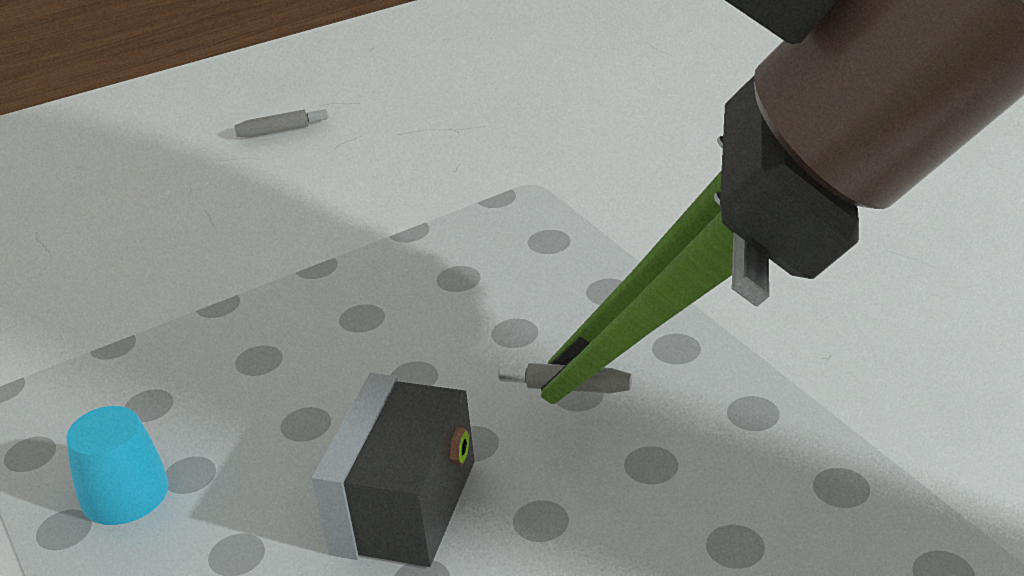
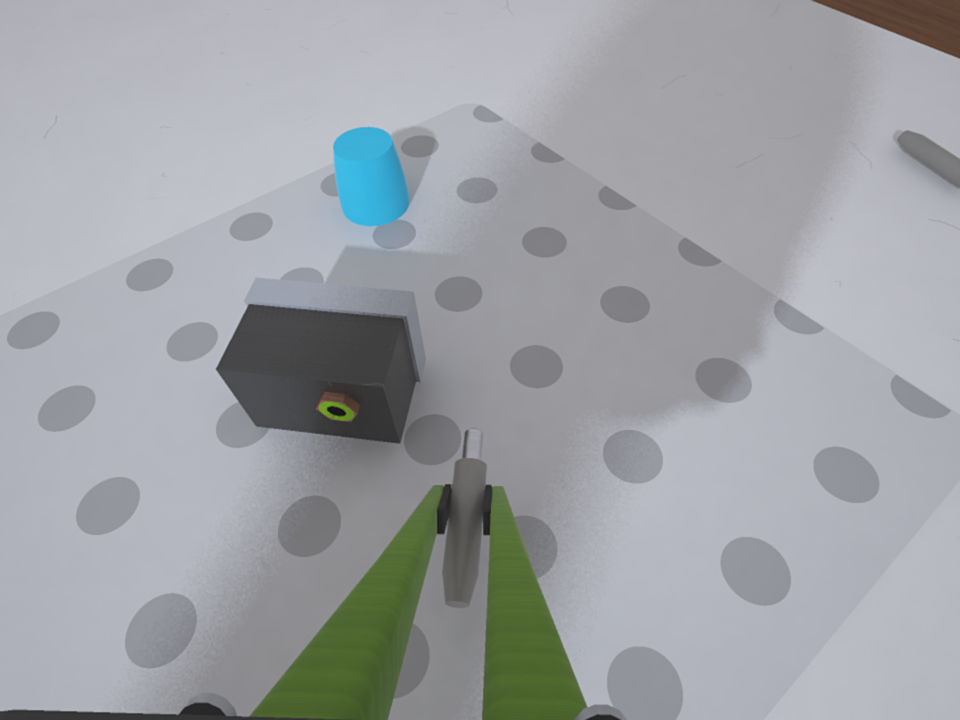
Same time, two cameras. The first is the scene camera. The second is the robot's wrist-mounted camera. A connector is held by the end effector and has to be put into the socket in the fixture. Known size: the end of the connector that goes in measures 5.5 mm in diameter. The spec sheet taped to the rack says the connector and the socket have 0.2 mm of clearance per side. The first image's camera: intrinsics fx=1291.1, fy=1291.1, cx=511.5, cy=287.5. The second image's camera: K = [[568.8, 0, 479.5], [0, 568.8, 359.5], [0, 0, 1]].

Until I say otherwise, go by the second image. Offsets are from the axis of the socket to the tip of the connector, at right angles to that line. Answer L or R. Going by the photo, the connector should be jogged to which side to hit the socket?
L
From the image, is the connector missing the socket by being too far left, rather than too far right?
No
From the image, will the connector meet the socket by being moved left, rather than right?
Yes
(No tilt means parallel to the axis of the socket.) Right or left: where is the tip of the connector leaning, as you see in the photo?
left
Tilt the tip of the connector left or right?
Right
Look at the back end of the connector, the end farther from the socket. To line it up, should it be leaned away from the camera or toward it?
Away
